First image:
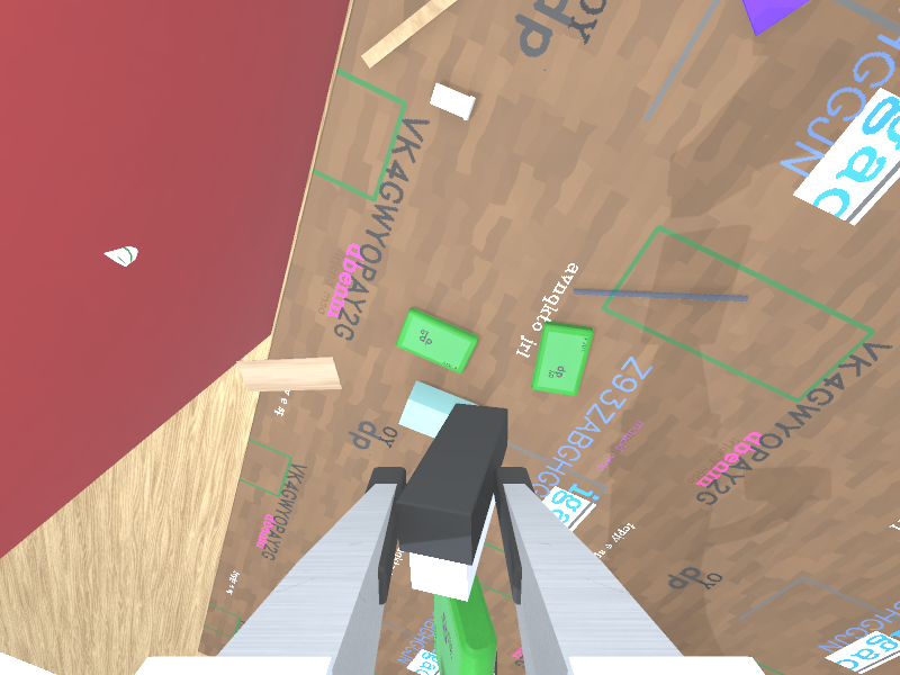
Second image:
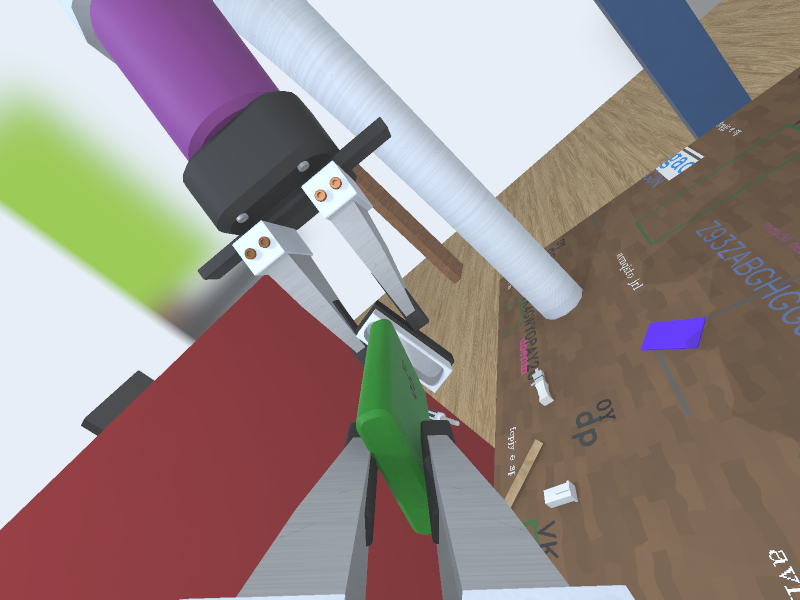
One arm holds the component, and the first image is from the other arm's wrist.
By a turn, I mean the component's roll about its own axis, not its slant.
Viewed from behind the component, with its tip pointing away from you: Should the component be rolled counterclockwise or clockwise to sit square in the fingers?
clockwise

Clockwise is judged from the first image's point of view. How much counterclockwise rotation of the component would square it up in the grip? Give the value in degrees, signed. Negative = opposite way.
+23

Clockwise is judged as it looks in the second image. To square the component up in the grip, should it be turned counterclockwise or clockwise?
clockwise

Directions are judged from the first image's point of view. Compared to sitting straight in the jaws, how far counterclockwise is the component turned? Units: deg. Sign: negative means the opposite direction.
-23
